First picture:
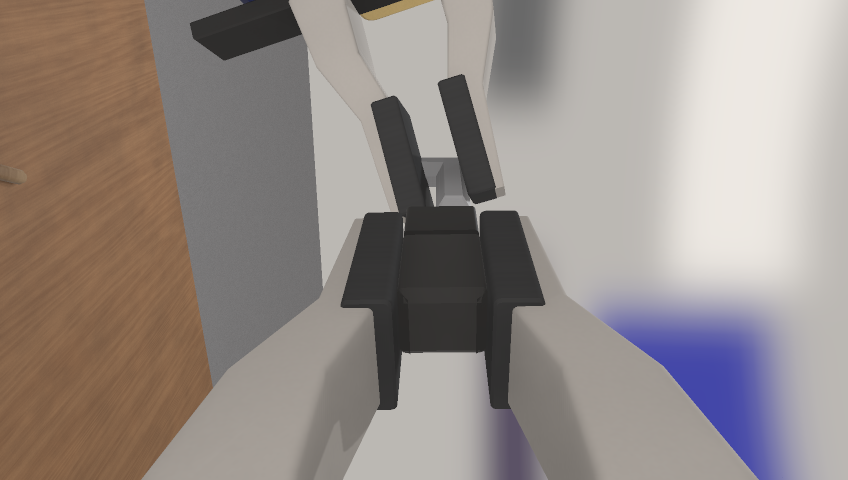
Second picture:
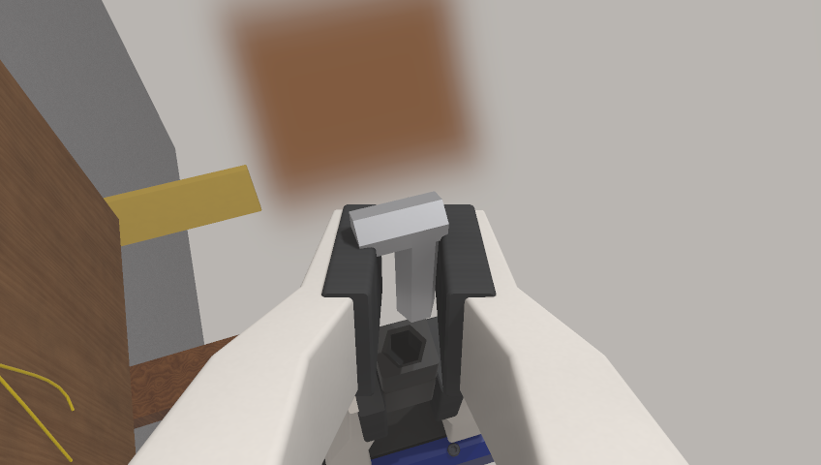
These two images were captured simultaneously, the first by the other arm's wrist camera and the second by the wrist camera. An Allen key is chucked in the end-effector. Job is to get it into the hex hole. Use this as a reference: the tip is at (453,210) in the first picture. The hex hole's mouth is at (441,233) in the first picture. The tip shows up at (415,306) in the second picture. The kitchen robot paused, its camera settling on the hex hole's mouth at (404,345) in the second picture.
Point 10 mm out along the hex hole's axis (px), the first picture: (441,216)
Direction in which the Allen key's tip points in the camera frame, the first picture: [-0.02, 0.39, -0.92]
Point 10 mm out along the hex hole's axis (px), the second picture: (404,331)
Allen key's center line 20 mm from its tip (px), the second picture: (416,262)
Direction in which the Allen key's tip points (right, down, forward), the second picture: [-0.01, 0.58, 0.81]
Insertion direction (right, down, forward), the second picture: [-0.02, 0.53, 0.84]
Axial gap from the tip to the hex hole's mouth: 18.4 mm
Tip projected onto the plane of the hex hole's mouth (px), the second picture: (413,334)
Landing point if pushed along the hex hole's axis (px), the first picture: (455,242)
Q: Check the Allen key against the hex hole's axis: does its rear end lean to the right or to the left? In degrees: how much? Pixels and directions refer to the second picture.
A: Left, 1 deg
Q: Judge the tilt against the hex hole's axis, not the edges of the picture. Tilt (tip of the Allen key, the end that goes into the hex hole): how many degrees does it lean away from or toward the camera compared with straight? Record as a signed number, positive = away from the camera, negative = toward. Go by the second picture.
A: -3°
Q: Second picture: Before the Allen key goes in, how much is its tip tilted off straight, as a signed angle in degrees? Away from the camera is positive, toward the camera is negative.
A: -3°
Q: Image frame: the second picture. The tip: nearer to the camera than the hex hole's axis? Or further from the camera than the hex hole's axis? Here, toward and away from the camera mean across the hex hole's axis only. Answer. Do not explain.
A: Further
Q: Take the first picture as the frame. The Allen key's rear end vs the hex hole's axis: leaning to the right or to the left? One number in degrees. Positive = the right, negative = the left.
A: 0
